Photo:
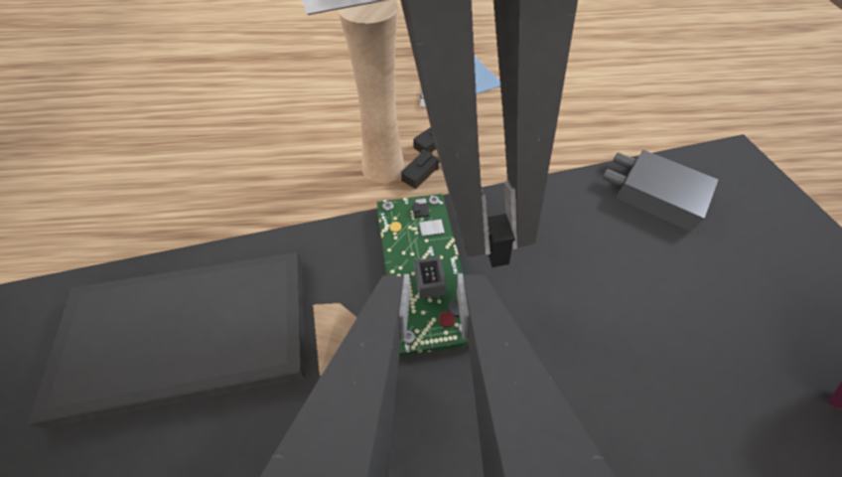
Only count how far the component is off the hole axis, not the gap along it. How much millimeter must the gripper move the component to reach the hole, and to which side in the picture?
27 mm to the left
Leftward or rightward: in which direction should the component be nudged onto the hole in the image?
Leftward
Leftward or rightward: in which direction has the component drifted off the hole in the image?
Rightward
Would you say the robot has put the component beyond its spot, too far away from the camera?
Yes
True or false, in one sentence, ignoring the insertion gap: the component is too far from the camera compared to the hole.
True, it is too far from the camera.
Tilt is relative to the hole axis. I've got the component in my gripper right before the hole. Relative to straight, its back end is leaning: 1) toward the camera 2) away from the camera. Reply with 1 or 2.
1
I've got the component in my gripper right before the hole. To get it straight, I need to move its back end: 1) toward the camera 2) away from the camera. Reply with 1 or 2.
2
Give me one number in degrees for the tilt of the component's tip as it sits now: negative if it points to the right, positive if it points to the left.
-6°
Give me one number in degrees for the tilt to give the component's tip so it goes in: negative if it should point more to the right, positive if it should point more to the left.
+6°
